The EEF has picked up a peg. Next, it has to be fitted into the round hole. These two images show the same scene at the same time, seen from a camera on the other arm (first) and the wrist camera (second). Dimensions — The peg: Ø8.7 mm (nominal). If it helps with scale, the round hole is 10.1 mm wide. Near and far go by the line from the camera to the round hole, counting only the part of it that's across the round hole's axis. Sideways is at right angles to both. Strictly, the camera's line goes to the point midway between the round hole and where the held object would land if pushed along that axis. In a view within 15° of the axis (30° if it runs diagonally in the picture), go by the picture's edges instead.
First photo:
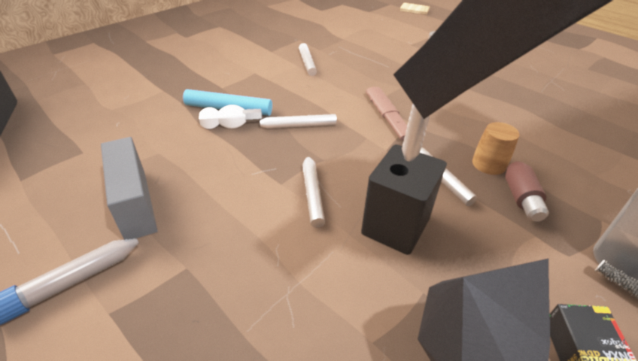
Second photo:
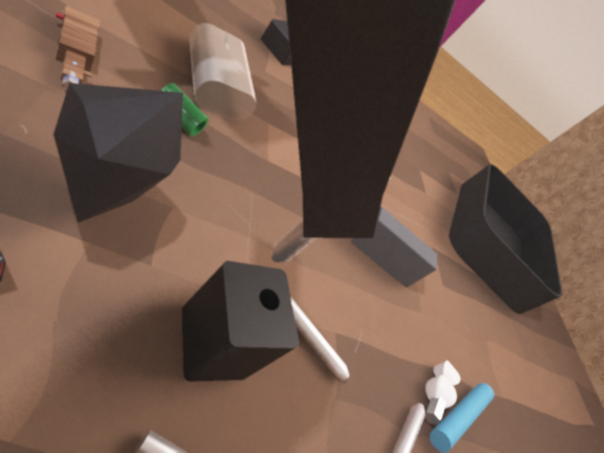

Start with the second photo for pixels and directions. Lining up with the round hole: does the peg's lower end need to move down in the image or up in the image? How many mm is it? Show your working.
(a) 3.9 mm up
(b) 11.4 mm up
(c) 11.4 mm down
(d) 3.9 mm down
Tip at (275, 257), round hole at (269, 299)
Gap along the axis ≈ 17.0 mm
Pushed straight in, it lands at (254, 277)
Its miss has a component of 27.0 px up in the image
Scale that way ≈ 2.36 px/mm
Offset = 27.0 / 2.36 = 11.4 mm
Final answer: c
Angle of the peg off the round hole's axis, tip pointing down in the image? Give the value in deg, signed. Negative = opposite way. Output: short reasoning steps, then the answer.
Tip at (275, 257)
10 mm back along its center line: (289, 245)
If it were straight, that would be at (289, 244)
The difference has a component of 0.8 px down in the image
At about 2.61 px/mm, that's 0.8 / 2.61 = 0.3 mm
Its tail end leans asin(0.3 / 10) = 2° that way, so its tip points up in the image
Final answer: -2
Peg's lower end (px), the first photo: (408, 158)
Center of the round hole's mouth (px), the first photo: (399, 169)
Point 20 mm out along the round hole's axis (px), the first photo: (405, 139)
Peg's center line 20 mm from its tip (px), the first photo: (418, 123)
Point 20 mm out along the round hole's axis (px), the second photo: (296, 277)
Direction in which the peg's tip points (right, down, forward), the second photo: [-0.57, 0.50, 0.65]
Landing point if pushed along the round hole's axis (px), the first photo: (403, 184)
